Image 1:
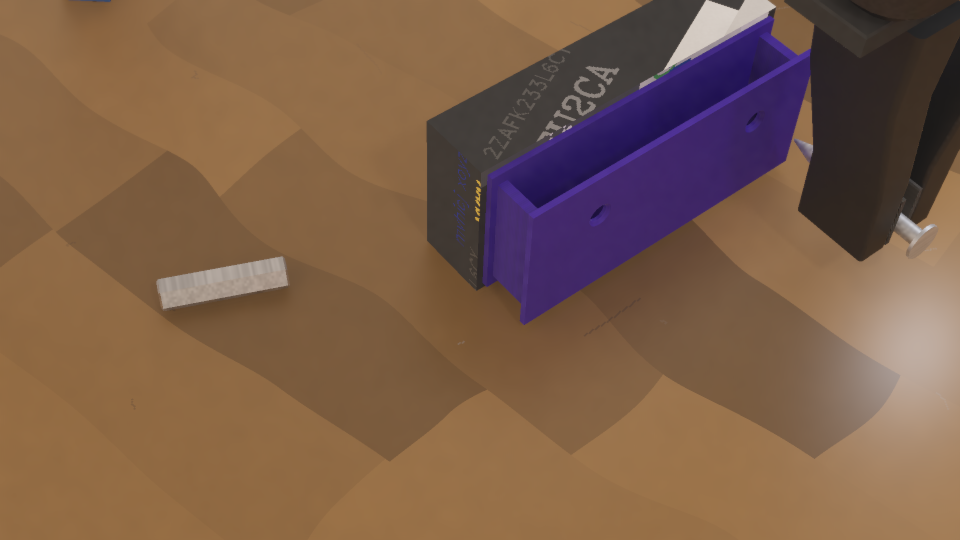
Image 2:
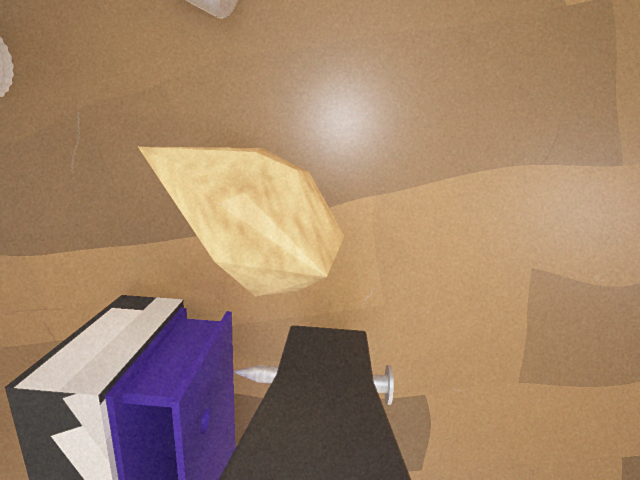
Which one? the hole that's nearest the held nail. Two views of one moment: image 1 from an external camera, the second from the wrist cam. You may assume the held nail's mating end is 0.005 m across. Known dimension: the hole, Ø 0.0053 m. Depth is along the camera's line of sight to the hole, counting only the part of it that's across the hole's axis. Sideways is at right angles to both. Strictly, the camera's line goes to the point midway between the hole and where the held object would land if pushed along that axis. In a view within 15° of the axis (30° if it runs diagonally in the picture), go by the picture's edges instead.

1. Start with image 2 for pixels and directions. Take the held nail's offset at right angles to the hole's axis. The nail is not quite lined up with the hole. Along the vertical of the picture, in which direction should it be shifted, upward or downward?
Downward
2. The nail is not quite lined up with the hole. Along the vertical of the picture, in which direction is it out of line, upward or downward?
Upward
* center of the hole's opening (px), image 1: (755, 121)
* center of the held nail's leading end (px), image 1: (794, 139)
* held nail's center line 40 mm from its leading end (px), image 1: (904, 227)
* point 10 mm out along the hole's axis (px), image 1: (781, 143)
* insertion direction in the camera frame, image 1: [-0.62, -0.62, 0.48]
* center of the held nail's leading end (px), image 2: (234, 371)
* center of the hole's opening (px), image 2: (205, 420)
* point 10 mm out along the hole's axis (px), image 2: (239, 423)
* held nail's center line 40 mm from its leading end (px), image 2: (368, 382)
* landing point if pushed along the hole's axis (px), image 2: (213, 369)
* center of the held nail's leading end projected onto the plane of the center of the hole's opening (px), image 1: (777, 126)
